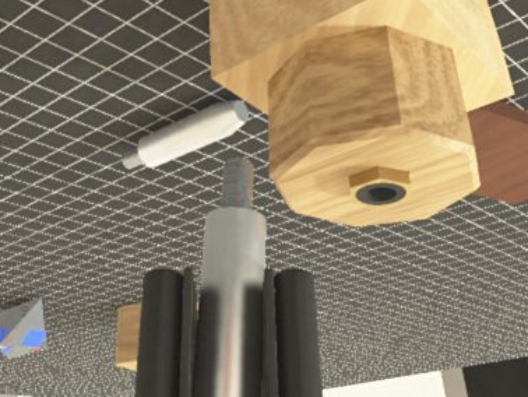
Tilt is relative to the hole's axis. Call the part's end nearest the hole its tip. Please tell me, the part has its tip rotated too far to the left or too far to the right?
Too far to the right.
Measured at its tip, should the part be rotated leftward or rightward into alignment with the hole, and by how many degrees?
Leftward, 2°
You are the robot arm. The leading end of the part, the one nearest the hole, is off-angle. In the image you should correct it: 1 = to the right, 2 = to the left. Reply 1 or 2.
2
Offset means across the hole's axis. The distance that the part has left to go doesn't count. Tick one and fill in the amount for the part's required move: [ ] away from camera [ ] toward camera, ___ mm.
Away from camera, 15.4 mm
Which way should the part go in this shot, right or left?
It should go right.
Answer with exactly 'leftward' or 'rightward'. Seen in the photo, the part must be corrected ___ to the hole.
rightward
